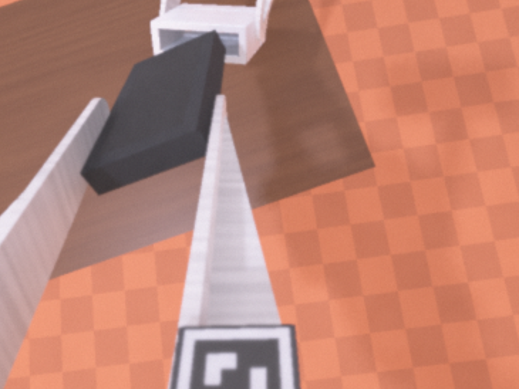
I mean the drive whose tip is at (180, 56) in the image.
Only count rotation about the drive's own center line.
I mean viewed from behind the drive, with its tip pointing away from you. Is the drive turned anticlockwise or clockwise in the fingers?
anticlockwise
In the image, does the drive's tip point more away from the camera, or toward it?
away
